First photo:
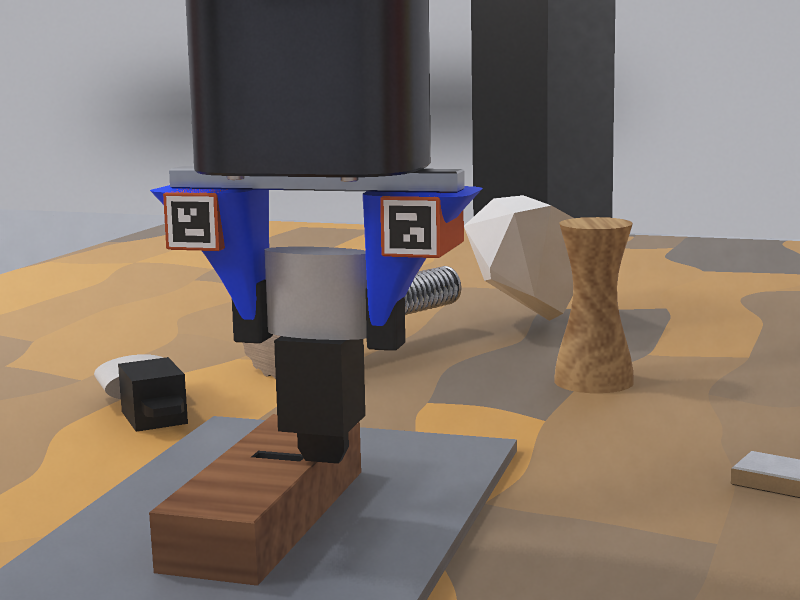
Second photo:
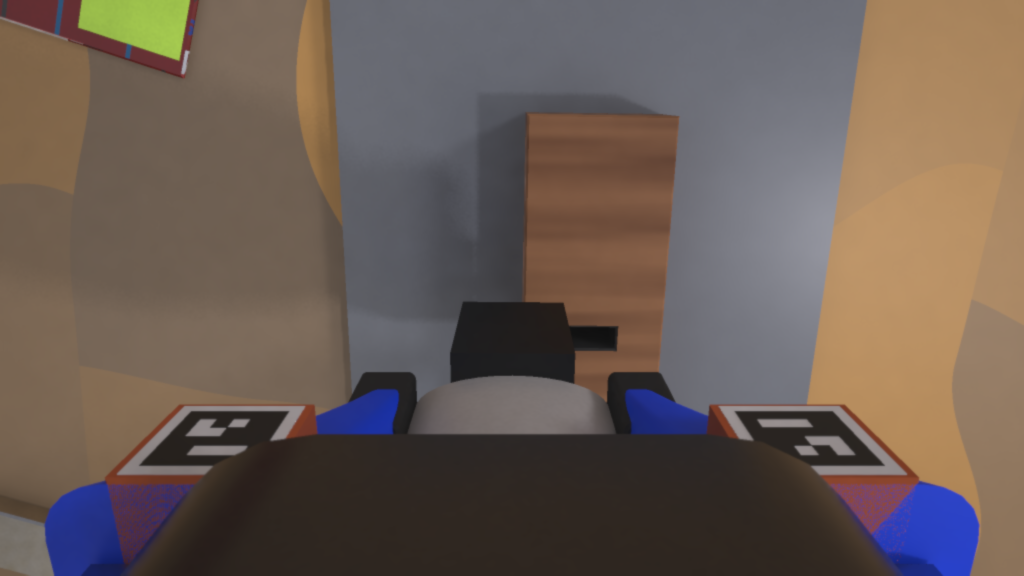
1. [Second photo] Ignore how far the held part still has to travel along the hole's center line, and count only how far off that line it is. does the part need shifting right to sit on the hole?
yes
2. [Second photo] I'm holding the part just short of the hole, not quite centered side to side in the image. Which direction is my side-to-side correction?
Rightward.
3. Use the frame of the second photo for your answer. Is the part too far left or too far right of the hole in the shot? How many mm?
Left, 15.3 mm
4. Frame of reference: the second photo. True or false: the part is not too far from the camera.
True
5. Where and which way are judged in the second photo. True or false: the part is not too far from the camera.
True
